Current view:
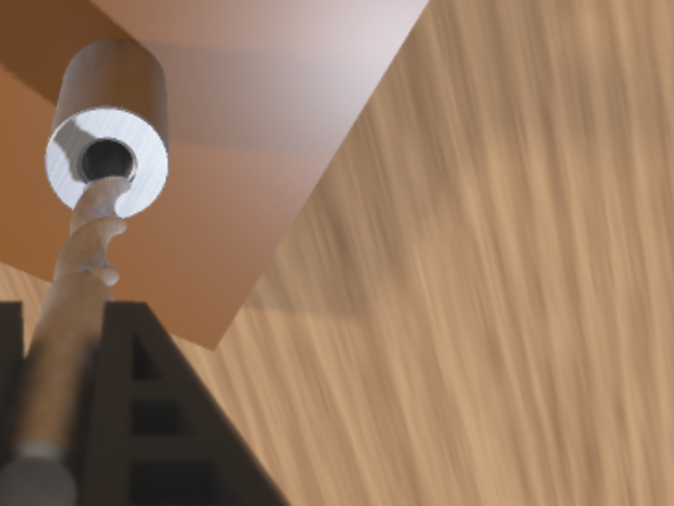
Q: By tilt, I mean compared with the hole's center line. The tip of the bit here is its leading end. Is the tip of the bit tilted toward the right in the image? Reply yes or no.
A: yes
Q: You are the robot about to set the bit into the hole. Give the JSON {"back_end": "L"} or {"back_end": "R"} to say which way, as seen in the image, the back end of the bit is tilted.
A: {"back_end": "L"}
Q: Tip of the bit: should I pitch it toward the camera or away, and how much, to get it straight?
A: Toward, 8.7°
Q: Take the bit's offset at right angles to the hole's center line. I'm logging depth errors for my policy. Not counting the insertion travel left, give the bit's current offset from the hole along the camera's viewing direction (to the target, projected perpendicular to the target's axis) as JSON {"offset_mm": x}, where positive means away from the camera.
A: {"offset_mm": 2.8}
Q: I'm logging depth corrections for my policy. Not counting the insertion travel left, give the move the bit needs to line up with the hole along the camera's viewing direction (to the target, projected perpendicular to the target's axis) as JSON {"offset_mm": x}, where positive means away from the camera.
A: {"offset_mm": -2.8}
